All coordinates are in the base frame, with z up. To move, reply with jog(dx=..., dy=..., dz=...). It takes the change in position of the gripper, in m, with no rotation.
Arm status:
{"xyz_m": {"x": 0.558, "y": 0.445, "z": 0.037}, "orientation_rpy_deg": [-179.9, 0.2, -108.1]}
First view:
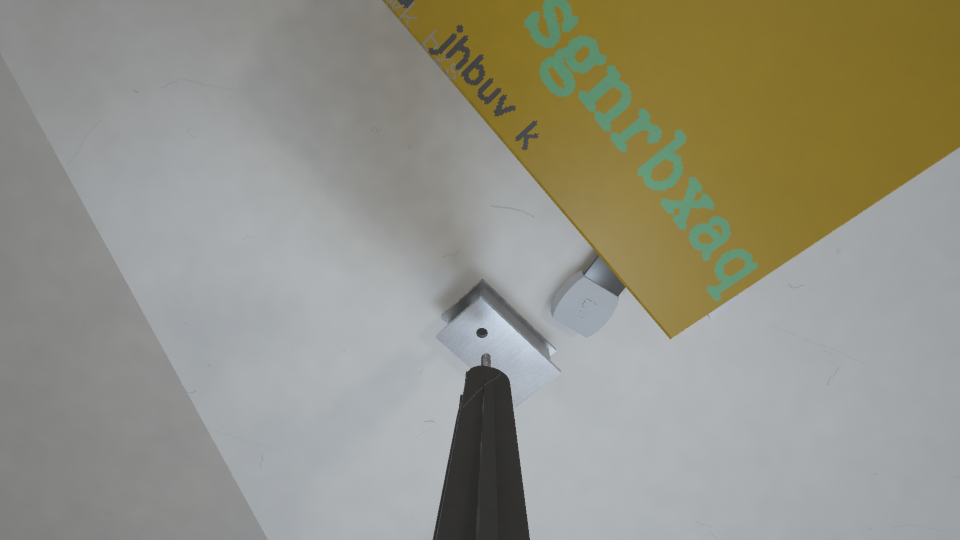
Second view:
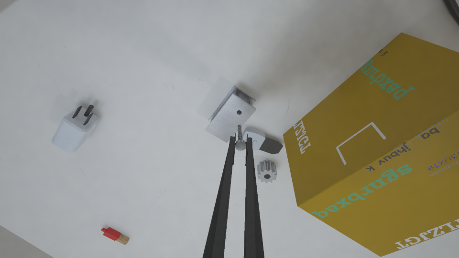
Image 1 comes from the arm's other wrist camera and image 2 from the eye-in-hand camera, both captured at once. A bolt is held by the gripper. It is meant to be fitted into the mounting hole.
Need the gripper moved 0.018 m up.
jog(dx=0.000, dy=0.000, dz=0.018)
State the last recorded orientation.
[-179.9, 0.2, -108.1]
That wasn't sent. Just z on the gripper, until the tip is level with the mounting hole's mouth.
jog(dx=0.000, dy=0.000, dz=-0.021)
